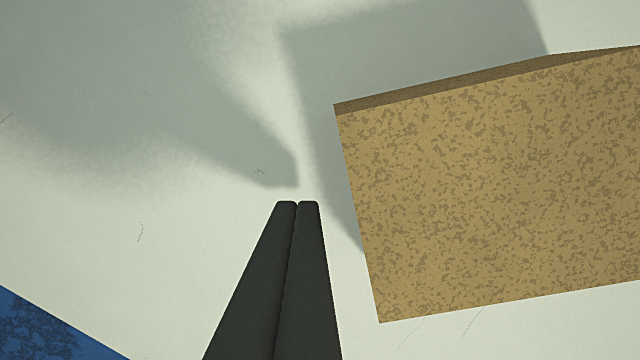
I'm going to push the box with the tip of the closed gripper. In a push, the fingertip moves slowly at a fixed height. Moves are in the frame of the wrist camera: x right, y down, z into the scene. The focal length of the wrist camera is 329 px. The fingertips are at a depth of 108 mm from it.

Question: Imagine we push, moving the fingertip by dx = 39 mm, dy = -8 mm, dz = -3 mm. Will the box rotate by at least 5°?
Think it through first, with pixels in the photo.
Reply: The push goes from [298, 212] to [419, 188].
In the photo, it goes mostly right.
The center of mass is at [469, 180]. Projected to the push's height, it's at [464, 177].
The push's line passes through the center of mass.
Pushing right, through the center of mass, slides it with almost no turn.
Answer: No
